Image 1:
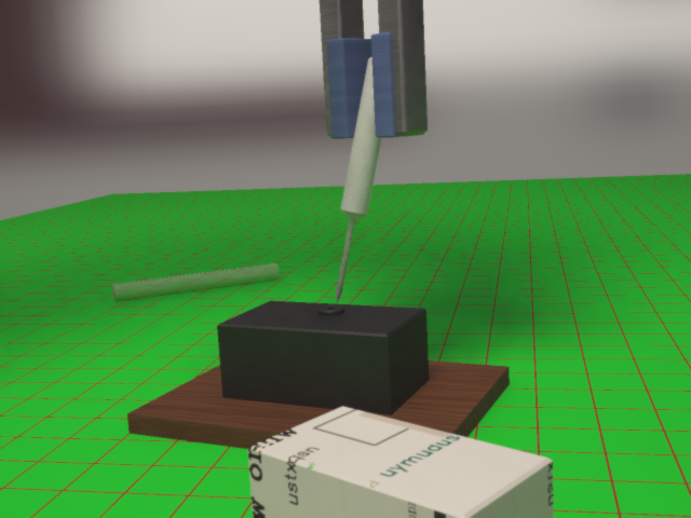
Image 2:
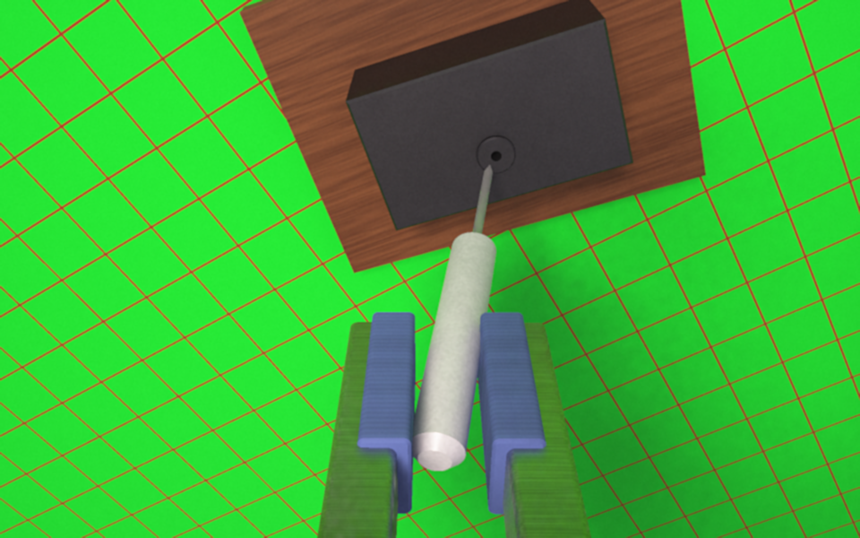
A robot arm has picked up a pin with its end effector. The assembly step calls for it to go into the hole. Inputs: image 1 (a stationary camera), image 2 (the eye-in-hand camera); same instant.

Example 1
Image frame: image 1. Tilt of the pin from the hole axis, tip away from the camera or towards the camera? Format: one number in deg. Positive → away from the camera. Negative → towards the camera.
-1
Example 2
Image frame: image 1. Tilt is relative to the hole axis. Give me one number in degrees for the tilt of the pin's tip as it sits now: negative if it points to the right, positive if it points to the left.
+14°
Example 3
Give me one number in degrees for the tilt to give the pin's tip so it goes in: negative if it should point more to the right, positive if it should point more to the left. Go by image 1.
-14°
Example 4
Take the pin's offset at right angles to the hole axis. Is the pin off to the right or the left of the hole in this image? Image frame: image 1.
The right
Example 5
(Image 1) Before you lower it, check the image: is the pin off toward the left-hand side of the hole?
No
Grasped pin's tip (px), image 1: [337, 302]
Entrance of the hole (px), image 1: [330, 308]
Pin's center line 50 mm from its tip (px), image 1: [362, 164]
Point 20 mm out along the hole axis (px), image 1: [327, 253]
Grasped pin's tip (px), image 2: [489, 165]
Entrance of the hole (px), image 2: [496, 156]
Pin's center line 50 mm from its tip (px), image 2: [464, 302]
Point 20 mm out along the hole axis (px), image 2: [502, 190]
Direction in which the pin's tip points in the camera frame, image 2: [0.16, -0.65, 0.74]
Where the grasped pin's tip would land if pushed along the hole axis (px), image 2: [489, 162]
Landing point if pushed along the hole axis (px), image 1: [337, 307]
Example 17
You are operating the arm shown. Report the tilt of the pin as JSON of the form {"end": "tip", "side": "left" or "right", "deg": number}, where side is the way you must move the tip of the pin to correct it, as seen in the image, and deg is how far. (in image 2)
{"end": "tip", "side": "left", "deg": 11}
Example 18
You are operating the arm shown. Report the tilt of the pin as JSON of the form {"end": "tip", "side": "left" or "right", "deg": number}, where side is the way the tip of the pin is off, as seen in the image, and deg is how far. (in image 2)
{"end": "tip", "side": "right", "deg": 11}
